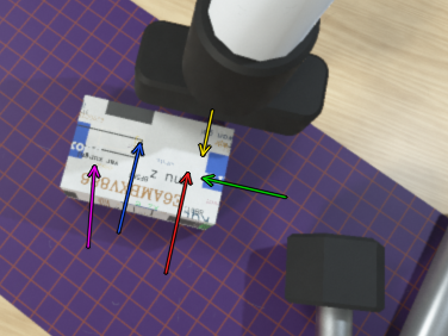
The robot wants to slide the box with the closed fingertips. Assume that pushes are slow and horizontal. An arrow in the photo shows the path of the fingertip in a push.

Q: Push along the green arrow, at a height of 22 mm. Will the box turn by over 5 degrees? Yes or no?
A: No

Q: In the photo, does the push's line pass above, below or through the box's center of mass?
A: Through it

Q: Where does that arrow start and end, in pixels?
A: From (285, 197) to (203, 178)
